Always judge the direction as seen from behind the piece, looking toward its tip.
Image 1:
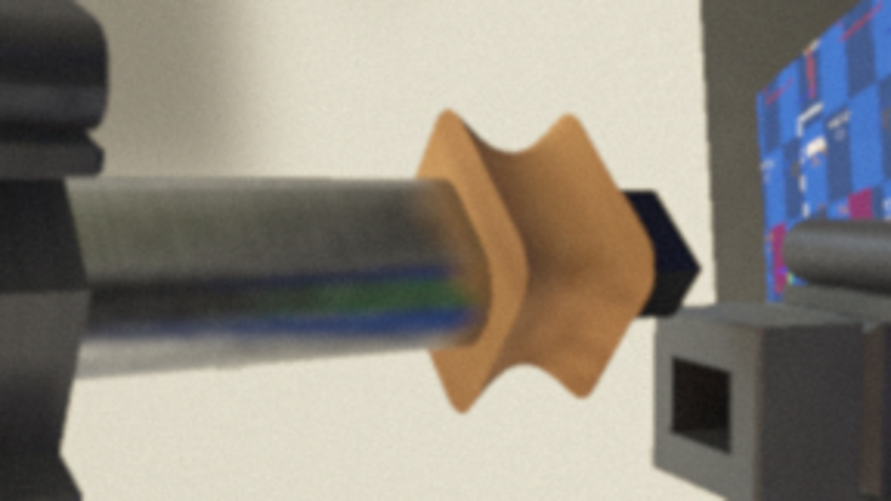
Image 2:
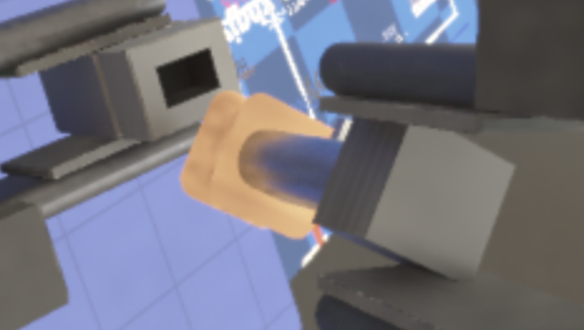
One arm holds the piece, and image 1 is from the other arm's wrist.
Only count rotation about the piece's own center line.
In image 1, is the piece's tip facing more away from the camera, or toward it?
Away
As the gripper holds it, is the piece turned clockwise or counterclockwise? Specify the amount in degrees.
25 deg clockwise
